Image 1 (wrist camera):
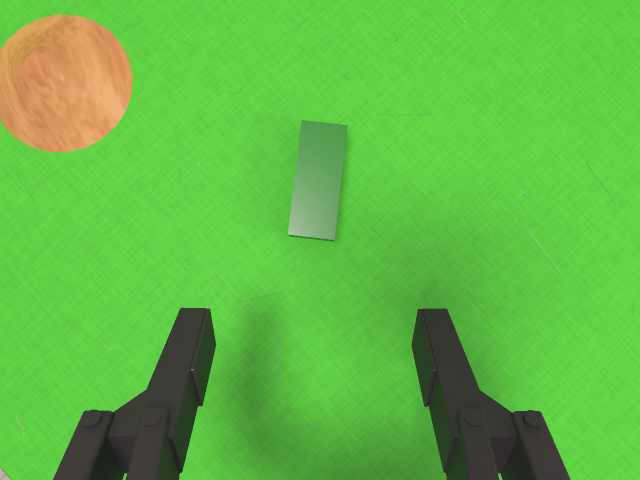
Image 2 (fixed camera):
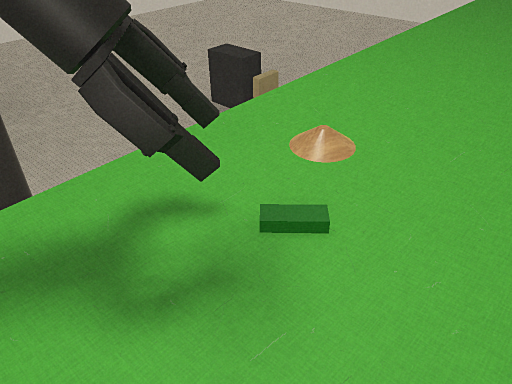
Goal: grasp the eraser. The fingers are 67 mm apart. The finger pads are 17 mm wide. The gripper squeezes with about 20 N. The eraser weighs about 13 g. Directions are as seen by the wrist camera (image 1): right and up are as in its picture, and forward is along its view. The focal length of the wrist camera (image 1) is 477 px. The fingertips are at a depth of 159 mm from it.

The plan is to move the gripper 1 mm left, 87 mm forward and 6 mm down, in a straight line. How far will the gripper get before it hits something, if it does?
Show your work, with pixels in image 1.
Path of the gripper's tip: [314, 327] to [314, 308]
Height above the table: 80 mm to -7 mm
After 75 mm, a finger hits the table at [228, 322].
Answer: About 75 mm
